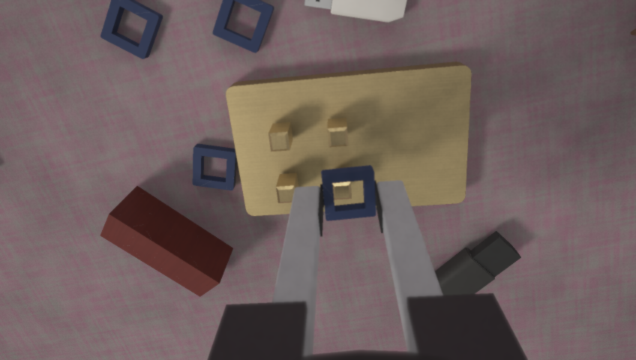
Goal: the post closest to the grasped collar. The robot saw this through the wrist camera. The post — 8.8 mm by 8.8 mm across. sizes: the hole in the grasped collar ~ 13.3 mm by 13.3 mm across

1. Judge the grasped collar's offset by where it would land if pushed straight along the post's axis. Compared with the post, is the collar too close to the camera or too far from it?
Too close
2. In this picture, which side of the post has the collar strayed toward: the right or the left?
It has strayed toward the right.
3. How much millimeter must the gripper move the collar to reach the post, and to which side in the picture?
2.7 mm to the left
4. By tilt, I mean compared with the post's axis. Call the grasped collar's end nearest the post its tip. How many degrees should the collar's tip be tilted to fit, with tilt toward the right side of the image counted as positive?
5°
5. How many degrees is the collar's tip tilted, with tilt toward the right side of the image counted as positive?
-5°
